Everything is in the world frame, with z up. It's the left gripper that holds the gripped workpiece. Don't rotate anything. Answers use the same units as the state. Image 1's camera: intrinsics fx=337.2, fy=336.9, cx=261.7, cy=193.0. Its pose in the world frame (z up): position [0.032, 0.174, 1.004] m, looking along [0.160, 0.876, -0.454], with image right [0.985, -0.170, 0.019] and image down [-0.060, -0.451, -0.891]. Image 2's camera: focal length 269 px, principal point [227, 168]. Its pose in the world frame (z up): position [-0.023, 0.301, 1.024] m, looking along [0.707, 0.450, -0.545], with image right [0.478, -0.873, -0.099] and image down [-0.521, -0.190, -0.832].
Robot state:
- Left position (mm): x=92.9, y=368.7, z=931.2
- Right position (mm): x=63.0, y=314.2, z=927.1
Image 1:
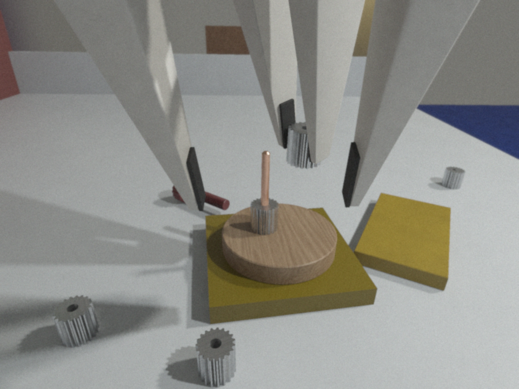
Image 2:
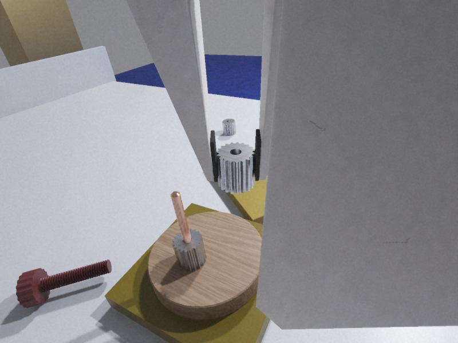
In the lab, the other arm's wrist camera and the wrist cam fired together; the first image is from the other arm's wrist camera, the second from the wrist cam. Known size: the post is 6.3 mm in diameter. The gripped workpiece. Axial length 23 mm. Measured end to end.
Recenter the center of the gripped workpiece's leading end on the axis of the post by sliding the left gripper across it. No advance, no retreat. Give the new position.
x=75.2, y=405.2, z=931.2
